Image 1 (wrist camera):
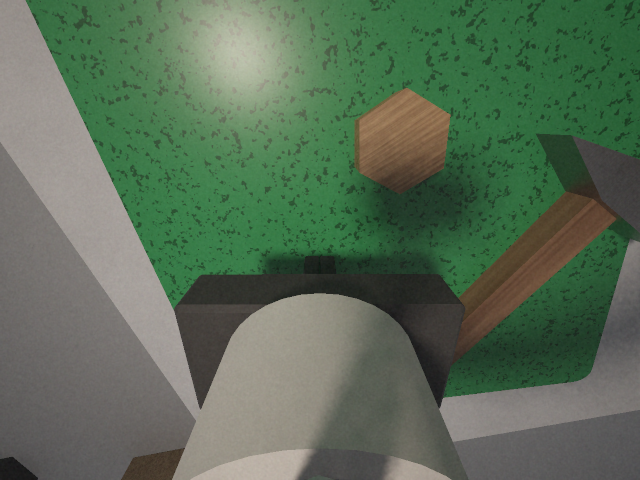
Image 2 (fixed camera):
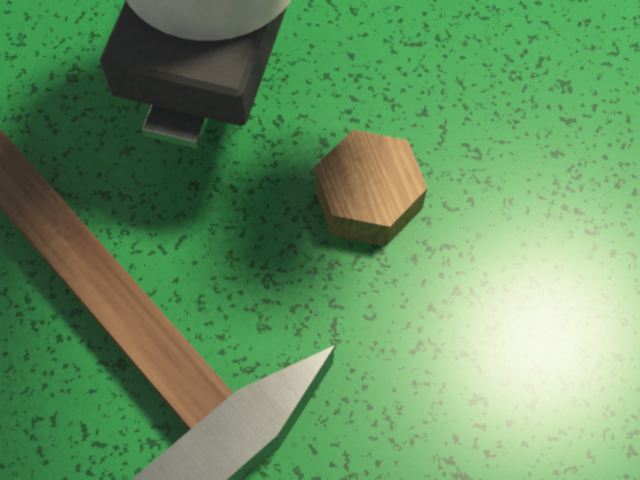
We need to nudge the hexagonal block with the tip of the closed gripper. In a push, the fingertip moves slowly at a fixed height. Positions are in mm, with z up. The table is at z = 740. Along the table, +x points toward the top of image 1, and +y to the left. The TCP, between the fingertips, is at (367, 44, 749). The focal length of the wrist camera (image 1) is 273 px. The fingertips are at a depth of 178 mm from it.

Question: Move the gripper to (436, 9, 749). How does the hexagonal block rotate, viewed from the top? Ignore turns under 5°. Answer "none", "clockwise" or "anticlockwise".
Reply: none

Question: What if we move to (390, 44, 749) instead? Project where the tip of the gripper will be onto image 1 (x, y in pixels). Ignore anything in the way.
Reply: (319, 241)
